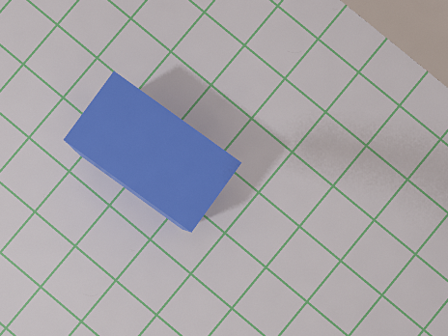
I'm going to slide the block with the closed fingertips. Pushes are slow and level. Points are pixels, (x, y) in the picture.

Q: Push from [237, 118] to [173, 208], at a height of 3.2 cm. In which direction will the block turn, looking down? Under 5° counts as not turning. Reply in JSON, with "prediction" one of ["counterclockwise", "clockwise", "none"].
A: {"prediction": "clockwise"}
